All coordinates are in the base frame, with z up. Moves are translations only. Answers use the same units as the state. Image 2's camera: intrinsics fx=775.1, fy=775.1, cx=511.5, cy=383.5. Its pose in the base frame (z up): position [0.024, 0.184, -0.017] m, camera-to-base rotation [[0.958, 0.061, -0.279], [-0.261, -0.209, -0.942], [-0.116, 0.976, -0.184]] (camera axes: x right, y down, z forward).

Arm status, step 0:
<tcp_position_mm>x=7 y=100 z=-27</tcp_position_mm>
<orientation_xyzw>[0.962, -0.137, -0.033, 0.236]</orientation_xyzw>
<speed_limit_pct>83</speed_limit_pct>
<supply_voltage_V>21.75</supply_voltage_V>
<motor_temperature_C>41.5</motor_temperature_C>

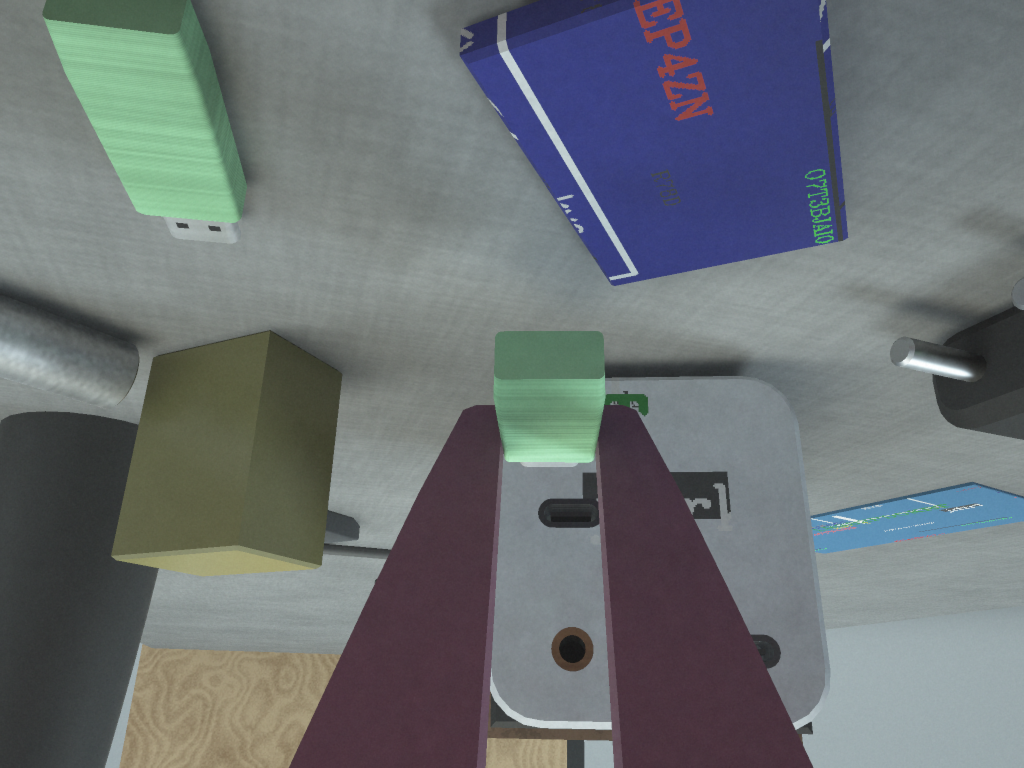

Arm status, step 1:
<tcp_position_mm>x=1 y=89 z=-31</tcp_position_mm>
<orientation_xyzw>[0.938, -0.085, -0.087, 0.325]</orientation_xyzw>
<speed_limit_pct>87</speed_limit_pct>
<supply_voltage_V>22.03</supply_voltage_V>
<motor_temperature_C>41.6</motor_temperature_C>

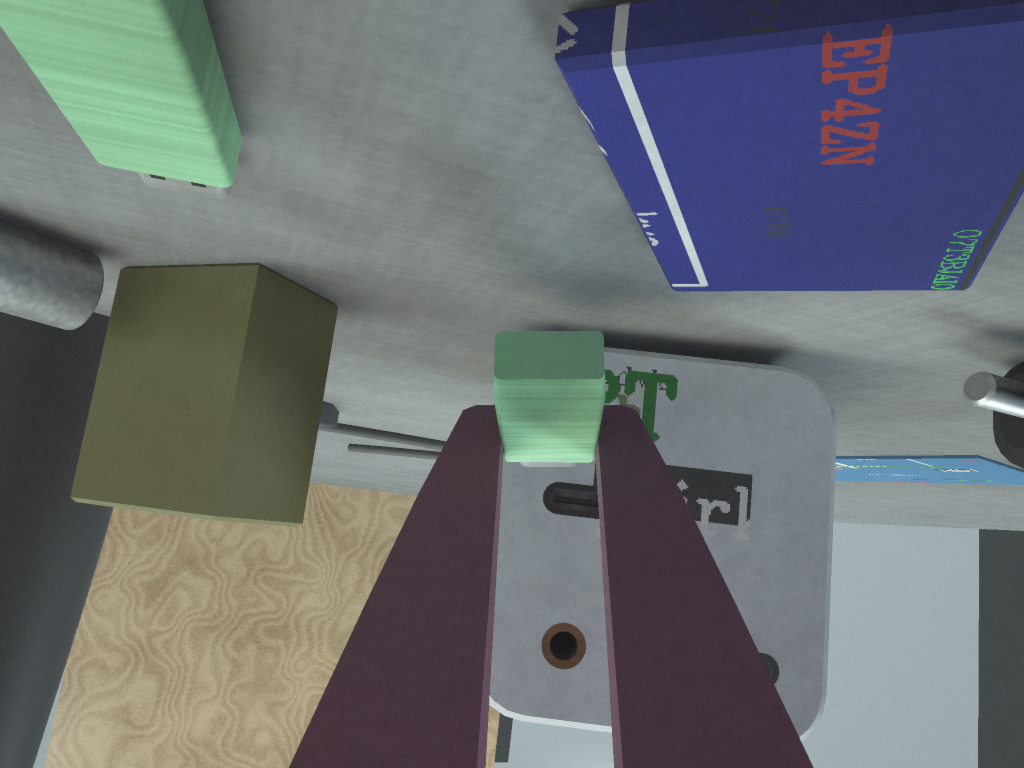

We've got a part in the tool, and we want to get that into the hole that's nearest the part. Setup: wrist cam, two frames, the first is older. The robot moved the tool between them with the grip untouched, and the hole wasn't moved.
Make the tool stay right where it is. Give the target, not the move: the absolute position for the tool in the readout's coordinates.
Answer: x=1 y=89 z=-31

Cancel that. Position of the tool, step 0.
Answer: x=7 y=100 z=-27
